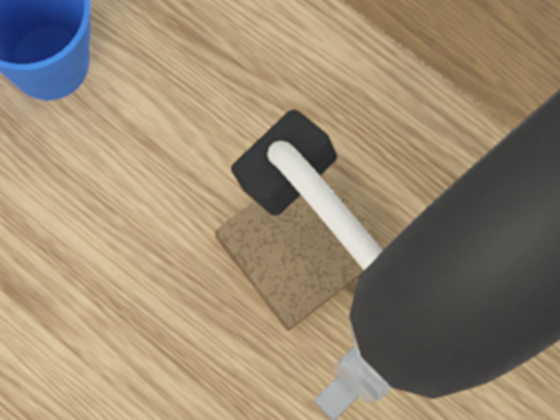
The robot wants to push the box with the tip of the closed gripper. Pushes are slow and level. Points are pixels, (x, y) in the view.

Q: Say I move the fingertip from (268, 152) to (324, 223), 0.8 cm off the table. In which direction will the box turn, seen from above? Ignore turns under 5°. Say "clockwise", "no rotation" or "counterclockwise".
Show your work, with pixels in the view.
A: In the view, it goes mostly down.
The center of mass is at (300, 244).
The push's line passes right of the center of mass.
Pushing down, right of the center of mass, turns it clockwise.
Answer: clockwise
